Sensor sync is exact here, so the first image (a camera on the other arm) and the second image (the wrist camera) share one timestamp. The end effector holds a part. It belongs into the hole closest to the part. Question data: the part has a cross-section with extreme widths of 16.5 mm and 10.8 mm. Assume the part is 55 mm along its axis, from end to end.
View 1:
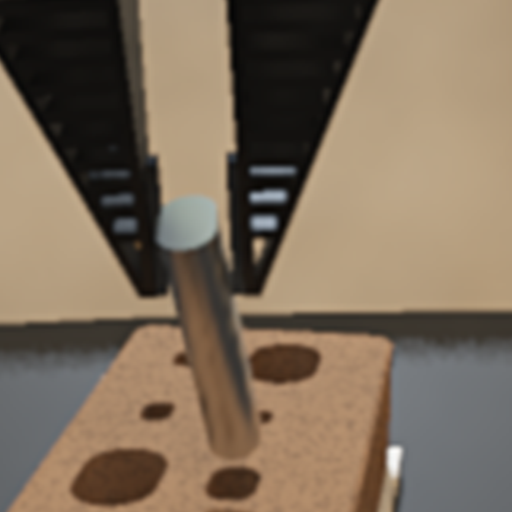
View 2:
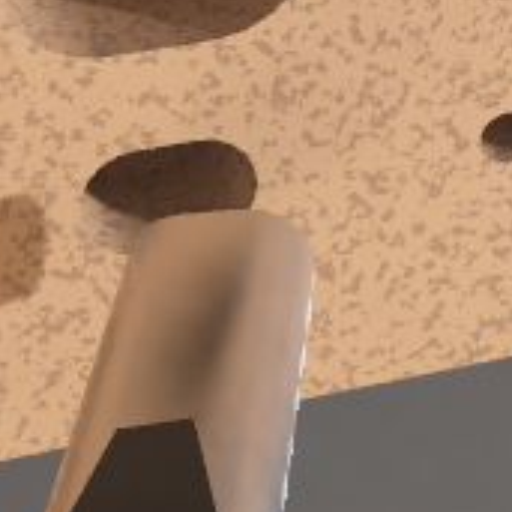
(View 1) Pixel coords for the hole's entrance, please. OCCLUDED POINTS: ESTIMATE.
(233, 483)

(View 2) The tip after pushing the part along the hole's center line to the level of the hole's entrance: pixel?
(190, 196)

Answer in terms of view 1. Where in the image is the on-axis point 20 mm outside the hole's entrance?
(230, 397)

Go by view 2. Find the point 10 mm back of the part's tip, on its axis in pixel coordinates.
(205, 335)

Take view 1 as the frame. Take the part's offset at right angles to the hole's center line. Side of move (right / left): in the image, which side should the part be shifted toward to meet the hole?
Left

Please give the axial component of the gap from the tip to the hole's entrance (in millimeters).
11.2

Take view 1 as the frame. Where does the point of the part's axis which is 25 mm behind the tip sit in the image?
(215, 344)

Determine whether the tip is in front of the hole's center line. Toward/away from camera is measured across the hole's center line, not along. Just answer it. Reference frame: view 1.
No

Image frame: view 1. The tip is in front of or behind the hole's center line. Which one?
Behind

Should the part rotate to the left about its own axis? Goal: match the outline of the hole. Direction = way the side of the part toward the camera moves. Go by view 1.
Yes

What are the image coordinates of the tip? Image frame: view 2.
(220, 267)

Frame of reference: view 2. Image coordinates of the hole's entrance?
(169, 197)

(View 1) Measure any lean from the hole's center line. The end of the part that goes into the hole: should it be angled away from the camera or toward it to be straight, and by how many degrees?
Toward the camera, 20.6°

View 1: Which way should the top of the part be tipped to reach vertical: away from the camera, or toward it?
away

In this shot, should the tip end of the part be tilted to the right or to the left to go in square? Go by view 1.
It should be tilted to the left.

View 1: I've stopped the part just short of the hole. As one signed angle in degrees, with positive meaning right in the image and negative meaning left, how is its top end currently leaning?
-7.7°

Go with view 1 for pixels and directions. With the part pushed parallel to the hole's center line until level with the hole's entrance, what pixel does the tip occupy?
(235, 479)

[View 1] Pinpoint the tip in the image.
(234, 431)

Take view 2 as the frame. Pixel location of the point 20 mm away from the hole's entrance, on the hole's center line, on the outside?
(224, 331)

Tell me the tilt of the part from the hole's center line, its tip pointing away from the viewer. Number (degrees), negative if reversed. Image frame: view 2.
10.1

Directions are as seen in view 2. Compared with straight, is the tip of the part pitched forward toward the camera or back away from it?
The tip is pitched back away from the camera.
